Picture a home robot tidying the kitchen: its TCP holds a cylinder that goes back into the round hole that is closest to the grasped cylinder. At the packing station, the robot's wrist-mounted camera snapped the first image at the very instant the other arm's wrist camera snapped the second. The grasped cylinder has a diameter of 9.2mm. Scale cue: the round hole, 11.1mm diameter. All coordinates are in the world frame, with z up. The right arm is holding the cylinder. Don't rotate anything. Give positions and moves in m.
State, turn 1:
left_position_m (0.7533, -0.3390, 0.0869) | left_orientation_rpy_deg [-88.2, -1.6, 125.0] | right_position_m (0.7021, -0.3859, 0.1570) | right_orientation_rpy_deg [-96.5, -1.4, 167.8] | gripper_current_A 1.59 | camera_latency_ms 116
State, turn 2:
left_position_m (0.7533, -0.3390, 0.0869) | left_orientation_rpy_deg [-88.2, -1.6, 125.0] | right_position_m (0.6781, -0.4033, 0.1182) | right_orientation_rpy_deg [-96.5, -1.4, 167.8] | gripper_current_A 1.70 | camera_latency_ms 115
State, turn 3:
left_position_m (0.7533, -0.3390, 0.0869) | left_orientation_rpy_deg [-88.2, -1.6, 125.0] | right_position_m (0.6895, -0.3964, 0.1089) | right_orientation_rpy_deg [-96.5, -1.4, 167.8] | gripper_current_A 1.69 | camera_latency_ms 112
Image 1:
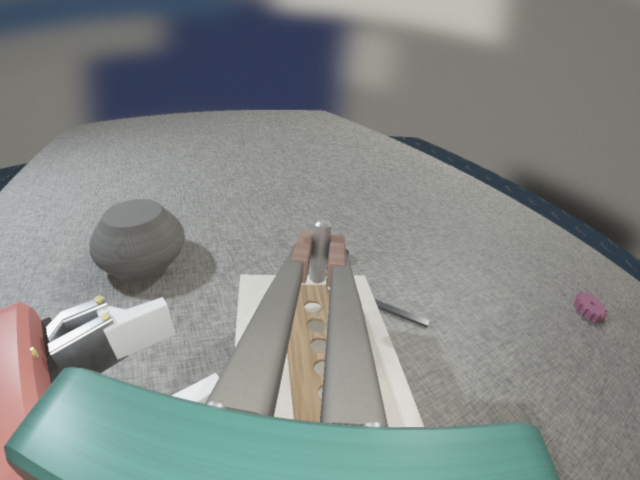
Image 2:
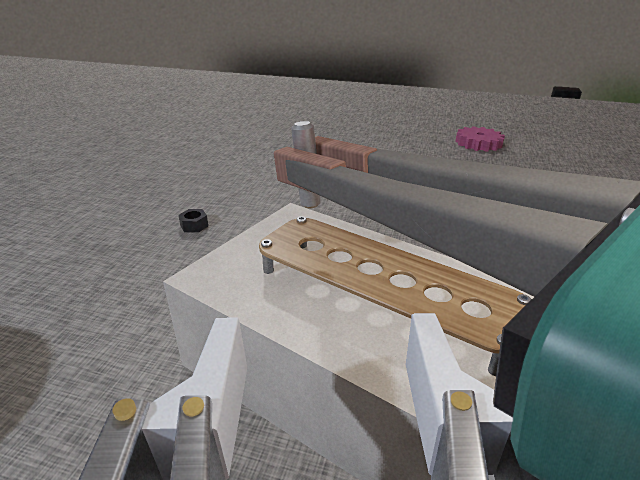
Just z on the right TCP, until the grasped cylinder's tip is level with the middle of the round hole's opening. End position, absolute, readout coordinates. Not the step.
(0.6895, -0.3964, 0.0893)

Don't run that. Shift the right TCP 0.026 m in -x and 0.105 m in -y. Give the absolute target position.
(0.6635, -0.5014, 0.1089)
